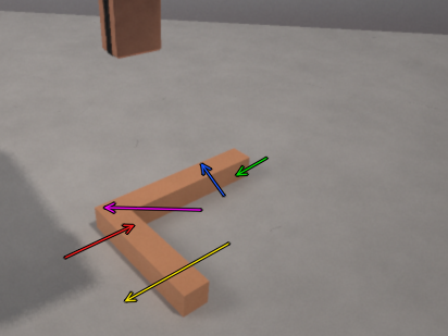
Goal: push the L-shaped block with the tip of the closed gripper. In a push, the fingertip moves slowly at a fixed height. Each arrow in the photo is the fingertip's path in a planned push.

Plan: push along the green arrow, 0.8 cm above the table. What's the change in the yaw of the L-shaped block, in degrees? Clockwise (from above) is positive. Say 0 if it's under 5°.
0
